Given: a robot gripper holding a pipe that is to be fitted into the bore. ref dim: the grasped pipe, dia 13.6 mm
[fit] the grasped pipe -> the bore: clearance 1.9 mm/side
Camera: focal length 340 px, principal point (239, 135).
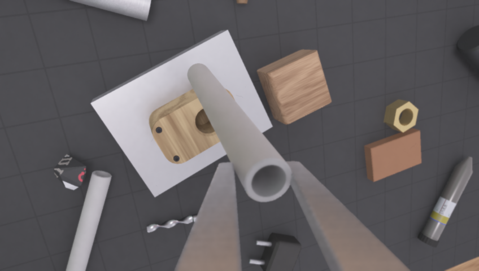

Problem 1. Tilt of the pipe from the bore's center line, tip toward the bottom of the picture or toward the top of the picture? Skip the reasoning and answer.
Up
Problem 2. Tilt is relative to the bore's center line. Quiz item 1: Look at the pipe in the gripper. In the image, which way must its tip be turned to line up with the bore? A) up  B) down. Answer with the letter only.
B
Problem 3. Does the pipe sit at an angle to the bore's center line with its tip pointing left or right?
Right
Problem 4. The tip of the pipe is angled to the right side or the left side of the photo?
It is angled to the right side.
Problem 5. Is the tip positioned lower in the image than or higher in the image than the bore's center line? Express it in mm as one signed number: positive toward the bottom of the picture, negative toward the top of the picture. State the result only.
-30
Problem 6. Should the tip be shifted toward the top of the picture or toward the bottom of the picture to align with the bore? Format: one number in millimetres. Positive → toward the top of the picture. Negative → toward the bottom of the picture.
-30
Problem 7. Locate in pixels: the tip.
(198, 74)
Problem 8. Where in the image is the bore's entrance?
(208, 121)
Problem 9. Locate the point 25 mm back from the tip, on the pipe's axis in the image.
(205, 85)
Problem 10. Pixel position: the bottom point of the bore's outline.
(209, 134)
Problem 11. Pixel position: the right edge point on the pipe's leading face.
(209, 74)
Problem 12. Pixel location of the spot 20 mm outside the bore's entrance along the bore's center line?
(216, 128)
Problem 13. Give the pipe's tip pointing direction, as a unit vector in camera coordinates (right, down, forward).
[-0.26, -0.38, 0.89]
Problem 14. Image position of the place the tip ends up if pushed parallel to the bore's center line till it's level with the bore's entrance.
(196, 73)
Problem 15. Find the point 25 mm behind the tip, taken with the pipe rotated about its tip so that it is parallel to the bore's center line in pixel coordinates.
(208, 78)
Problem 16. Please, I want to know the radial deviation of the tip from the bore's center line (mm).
31
